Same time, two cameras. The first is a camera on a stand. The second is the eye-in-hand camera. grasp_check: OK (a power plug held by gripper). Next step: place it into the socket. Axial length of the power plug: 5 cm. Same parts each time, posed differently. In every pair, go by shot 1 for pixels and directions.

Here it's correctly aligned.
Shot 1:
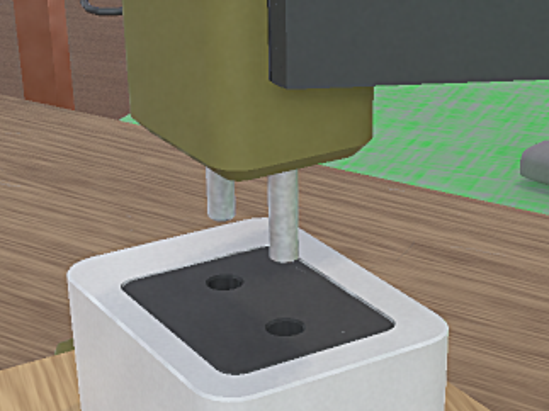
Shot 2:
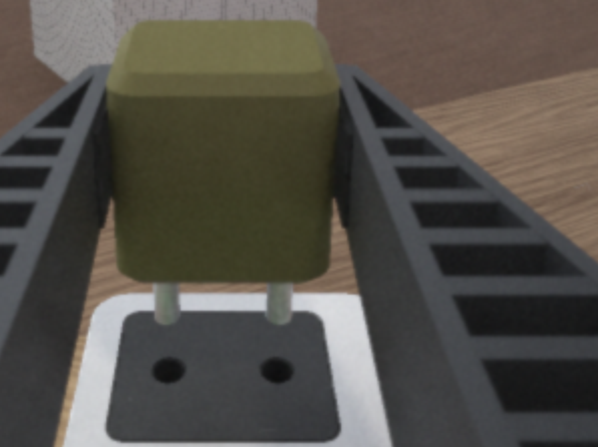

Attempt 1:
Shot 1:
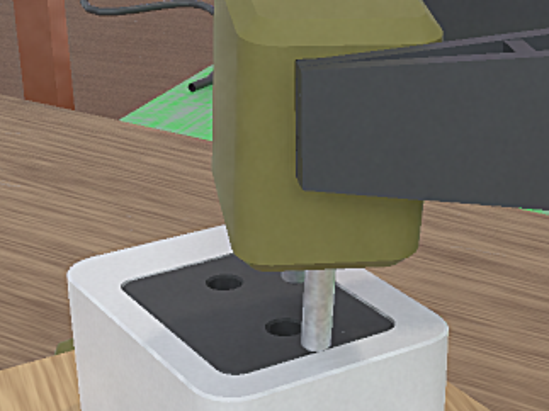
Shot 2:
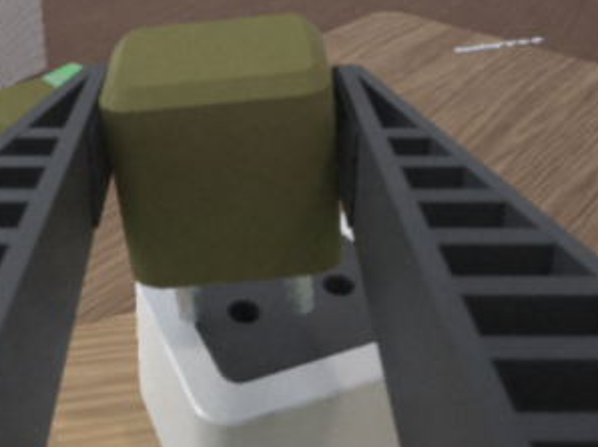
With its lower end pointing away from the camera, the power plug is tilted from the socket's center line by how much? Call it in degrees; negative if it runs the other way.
+6
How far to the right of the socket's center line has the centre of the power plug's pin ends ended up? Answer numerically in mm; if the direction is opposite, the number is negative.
+7.8
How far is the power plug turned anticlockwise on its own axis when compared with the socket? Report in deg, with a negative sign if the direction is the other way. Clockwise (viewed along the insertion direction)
-22
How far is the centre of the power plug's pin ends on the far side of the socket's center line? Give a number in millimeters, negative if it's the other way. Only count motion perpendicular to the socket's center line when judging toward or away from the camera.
-7.6
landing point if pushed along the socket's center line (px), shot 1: [304, 324]
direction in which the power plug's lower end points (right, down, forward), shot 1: [-0.05, 0.81, 0.59]
